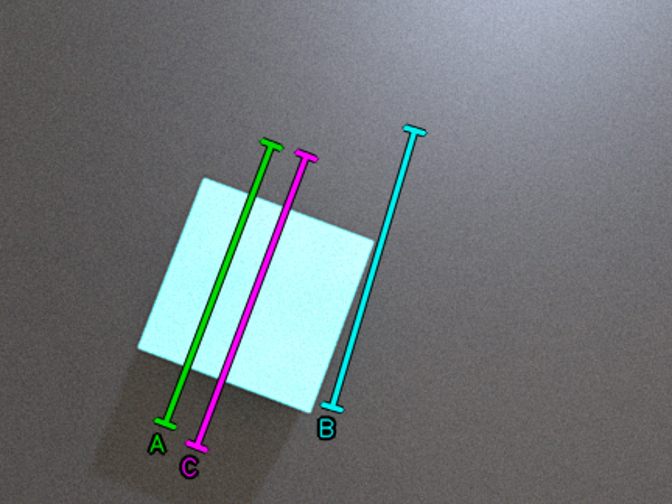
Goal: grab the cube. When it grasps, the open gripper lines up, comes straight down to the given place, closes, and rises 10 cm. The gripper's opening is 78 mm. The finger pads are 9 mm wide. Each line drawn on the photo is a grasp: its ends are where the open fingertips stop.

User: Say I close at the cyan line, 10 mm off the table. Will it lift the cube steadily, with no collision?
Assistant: No.
